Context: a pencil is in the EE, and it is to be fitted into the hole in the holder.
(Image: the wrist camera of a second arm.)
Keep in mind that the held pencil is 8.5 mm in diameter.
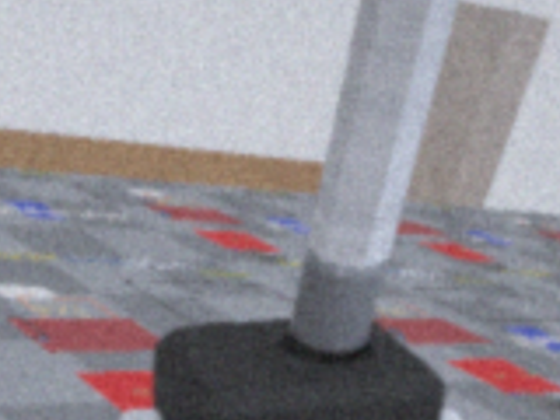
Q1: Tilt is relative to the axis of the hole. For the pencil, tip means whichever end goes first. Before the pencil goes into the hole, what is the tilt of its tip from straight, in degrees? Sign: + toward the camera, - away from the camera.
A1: -8°

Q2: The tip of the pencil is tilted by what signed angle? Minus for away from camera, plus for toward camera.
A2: -8°

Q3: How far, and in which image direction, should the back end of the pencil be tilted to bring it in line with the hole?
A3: 7° to the left

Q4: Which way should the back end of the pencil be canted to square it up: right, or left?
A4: It should be canted left.

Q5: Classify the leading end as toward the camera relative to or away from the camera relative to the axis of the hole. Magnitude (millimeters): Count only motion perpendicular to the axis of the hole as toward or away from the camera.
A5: 1.5 mm toward
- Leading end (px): (326, 338)
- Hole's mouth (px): (325, 346)
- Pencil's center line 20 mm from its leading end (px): (368, 165)
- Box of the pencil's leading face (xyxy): [297, 323, 355, 353]
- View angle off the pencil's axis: 61°
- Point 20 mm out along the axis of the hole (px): (344, 166)
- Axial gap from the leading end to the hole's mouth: 1.5 mm
